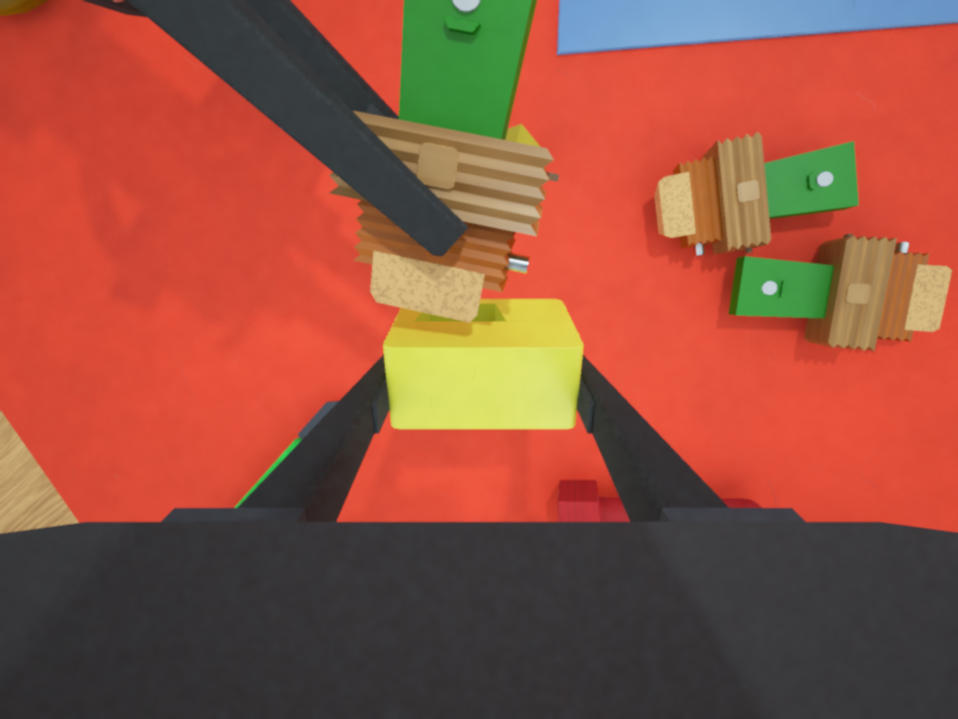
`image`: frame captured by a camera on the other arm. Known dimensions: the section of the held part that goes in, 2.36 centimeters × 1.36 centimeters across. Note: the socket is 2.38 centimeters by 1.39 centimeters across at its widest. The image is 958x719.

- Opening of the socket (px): [461, 312]
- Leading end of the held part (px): [429, 304]
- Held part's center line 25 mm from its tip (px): [445, 190]
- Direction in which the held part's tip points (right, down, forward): [-0.18, 0.90, 0.40]
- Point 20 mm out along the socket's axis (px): [459, 236]
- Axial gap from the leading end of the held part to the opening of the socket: 0.78 cm
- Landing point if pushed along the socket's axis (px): [431, 335]
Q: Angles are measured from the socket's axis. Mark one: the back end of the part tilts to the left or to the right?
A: right
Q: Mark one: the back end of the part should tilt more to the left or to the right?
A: left
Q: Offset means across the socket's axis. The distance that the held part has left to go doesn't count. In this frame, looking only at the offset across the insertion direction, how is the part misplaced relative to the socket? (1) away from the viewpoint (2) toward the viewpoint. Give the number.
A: 2
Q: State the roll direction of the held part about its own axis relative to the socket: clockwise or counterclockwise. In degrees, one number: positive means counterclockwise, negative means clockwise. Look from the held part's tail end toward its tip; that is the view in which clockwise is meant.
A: -8
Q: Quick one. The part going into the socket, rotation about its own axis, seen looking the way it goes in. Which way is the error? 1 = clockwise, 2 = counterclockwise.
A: 1
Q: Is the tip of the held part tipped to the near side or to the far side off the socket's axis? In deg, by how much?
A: 0 degrees
